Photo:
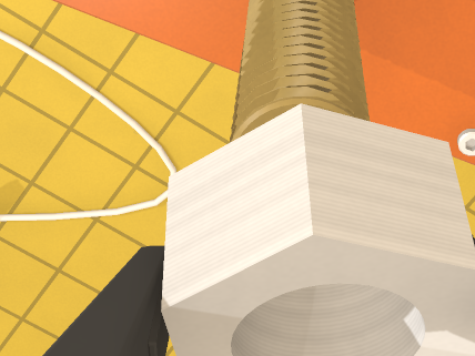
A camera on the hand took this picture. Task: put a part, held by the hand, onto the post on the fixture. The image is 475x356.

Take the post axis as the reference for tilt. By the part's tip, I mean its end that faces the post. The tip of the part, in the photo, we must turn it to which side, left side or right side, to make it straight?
right

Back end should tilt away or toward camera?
toward

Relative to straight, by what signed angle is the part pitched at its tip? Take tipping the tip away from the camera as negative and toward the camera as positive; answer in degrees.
+18.0°

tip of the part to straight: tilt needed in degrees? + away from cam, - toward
+18.0°

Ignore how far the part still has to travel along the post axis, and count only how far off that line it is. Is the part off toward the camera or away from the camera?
toward the camera

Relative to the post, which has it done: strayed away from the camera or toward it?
toward

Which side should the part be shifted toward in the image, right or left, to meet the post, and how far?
Left, 2 mm

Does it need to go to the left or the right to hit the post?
left

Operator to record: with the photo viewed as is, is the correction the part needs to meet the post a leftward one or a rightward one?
Leftward
